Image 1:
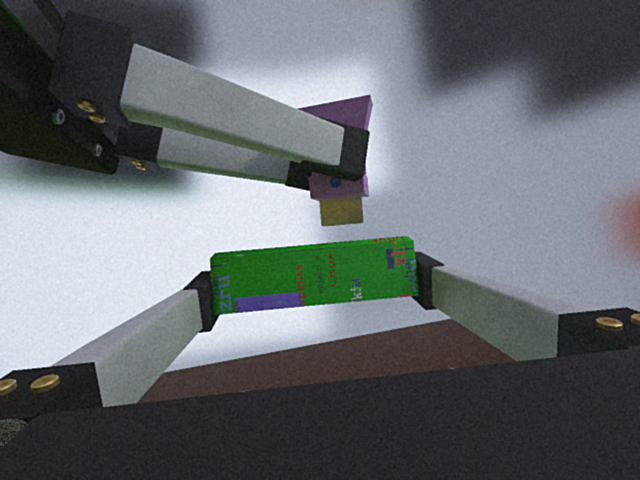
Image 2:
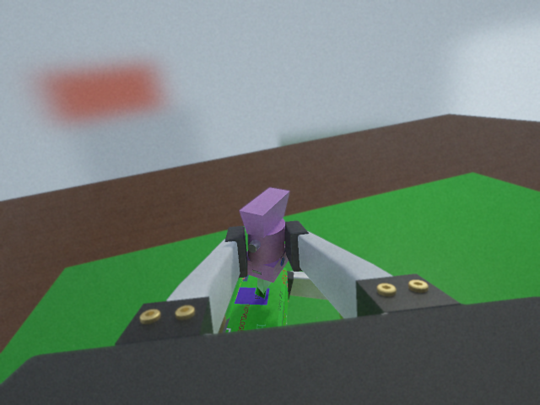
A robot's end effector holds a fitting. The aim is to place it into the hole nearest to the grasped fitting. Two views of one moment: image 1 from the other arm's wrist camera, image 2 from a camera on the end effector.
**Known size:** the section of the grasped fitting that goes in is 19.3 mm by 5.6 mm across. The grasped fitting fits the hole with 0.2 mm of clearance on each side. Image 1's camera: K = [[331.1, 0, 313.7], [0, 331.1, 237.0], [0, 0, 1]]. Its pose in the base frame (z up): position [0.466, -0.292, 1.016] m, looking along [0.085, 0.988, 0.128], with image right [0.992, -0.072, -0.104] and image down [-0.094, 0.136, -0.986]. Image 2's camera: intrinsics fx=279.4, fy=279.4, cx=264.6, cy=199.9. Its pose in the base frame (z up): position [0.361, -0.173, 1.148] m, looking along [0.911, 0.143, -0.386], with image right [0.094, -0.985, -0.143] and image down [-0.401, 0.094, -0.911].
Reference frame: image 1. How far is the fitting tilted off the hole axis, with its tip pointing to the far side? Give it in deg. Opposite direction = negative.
3.9
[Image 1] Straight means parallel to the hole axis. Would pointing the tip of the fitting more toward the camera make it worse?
No
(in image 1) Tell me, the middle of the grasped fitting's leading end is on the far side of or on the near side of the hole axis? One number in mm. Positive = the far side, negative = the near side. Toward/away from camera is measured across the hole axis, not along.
-4.9
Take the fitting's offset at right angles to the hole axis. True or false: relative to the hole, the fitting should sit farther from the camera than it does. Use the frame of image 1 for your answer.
True
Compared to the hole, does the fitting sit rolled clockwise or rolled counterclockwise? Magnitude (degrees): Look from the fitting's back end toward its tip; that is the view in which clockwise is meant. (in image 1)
18.4 degrees clockwise
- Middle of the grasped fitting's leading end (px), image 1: (343, 224)
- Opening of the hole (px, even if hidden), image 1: (355, 241)
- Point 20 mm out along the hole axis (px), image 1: (351, 198)
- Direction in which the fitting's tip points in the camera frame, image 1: [0.09, 1.00, 0.02]
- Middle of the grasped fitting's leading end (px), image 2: (266, 282)
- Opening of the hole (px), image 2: (261, 286)
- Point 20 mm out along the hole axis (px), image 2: (259, 260)
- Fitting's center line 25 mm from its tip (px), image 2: (266, 246)
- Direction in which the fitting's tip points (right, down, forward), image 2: [0.00, 0.92, 0.40]
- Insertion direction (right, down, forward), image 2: [0.07, 0.92, 0.39]
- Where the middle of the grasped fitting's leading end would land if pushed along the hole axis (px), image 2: (267, 293)
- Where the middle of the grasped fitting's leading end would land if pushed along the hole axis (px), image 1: (344, 241)
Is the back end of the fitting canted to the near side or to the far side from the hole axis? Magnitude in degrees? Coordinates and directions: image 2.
0.8 degrees to the near side
